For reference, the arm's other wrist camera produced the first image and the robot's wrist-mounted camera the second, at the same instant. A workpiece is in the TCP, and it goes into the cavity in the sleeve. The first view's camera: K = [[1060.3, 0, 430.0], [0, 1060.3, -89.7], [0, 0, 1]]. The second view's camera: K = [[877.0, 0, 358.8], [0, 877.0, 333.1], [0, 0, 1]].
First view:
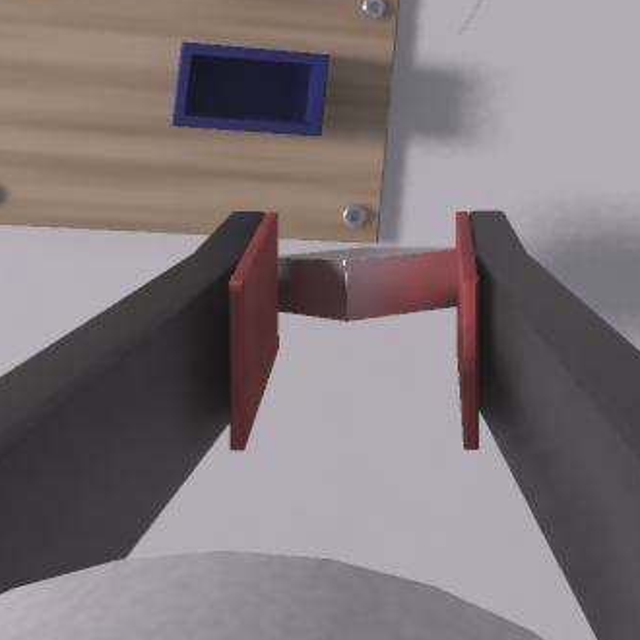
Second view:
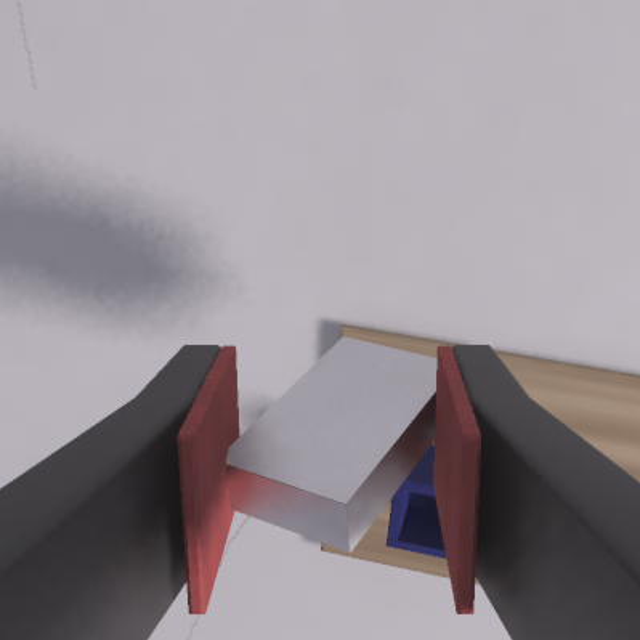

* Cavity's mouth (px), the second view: (463, 529)
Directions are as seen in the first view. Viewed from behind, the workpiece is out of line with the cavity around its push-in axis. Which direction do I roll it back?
Clockwise
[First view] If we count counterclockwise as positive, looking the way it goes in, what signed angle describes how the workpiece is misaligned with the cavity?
6°
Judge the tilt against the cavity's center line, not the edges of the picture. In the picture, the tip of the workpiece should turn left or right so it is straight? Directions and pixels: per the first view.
right
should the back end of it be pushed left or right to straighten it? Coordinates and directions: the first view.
left
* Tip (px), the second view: (400, 371)
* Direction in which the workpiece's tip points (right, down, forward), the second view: [0.49, -0.48, 0.73]
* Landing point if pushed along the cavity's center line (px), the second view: (405, 358)
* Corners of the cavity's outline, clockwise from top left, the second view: (404, 490), (533, 516), (523, 567), (397, 540)
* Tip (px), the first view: (315, 277)
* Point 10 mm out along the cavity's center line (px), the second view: (457, 562)
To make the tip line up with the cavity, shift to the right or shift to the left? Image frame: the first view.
Left
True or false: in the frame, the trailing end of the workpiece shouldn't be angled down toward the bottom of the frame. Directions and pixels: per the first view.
False
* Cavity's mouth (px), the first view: (252, 89)
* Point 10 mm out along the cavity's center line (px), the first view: (255, 92)
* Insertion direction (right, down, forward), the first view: [-0.22, 0.12, 0.97]
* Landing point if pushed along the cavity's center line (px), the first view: (311, 270)
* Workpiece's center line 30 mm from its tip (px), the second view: (303, 480)
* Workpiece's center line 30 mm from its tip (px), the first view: (391, 282)
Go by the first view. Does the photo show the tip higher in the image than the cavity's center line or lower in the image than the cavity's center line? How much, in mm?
Lower, 33.4 mm
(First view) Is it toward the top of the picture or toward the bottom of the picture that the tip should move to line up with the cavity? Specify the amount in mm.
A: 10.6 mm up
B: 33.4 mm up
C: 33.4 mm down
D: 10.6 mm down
B
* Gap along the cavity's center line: 5.3 mm
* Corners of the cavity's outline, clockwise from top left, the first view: (191, 53), (317, 64), (311, 125), (184, 115)
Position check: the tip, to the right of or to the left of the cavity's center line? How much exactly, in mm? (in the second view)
Left, 17.8 mm
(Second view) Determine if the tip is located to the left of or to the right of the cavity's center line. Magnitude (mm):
Left, 17.8 mm
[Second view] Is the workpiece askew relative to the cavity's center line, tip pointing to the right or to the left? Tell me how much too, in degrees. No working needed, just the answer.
Right, 15°
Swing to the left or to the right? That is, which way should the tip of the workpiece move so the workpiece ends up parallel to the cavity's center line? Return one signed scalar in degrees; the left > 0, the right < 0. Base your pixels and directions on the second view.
15
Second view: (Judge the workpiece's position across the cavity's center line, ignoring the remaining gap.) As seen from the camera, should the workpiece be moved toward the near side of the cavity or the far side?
far
